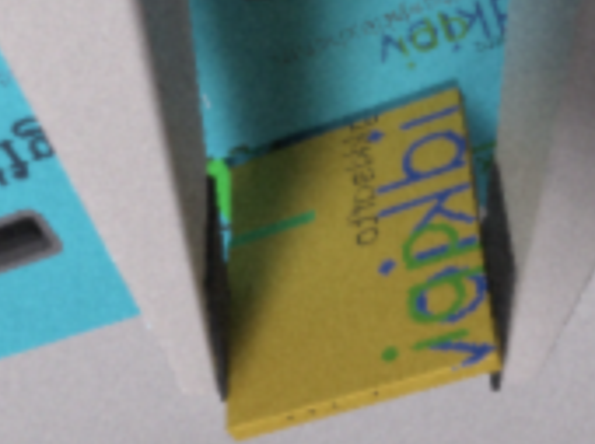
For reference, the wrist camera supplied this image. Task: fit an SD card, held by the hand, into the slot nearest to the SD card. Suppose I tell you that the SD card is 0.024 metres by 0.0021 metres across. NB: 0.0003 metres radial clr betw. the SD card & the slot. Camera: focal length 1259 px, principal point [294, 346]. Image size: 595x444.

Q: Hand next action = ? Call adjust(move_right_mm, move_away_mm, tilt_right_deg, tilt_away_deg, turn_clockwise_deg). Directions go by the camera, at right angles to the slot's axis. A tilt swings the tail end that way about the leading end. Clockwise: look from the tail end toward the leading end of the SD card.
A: adjust(-0.3, 0.1, 0, -5, 2)

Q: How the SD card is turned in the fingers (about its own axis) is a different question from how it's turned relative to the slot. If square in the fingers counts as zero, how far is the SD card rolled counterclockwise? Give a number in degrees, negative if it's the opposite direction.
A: 22

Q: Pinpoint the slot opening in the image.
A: [340, 129]

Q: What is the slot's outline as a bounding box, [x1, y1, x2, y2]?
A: [221, 77, 464, 178]

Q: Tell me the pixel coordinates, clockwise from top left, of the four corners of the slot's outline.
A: [221, 158], [456, 77], [464, 99], [232, 178]

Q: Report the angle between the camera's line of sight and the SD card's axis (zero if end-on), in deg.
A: 43°

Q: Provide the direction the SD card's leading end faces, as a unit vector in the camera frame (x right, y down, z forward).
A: [-0.02, -0.79, 0.61]

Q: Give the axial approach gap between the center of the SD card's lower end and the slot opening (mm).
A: 1.0 mm

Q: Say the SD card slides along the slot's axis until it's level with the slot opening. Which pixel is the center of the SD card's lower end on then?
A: [343, 128]

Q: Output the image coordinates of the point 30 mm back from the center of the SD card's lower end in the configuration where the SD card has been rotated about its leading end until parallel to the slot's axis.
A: [360, 363]
